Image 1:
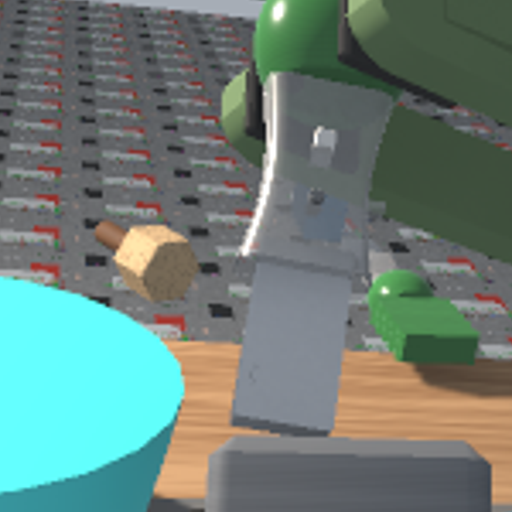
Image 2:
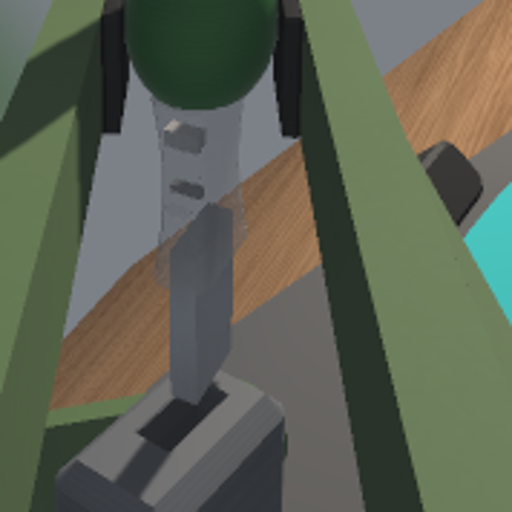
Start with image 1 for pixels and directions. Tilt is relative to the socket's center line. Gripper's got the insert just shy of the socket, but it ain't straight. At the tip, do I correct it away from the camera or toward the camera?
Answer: Away

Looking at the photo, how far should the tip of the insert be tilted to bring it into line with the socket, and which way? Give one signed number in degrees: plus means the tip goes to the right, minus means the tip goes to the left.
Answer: 5°

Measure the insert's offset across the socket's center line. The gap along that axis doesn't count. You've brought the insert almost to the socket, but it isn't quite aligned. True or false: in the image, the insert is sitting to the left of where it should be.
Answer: True

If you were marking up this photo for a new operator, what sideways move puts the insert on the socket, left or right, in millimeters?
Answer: Right, 4.5 mm
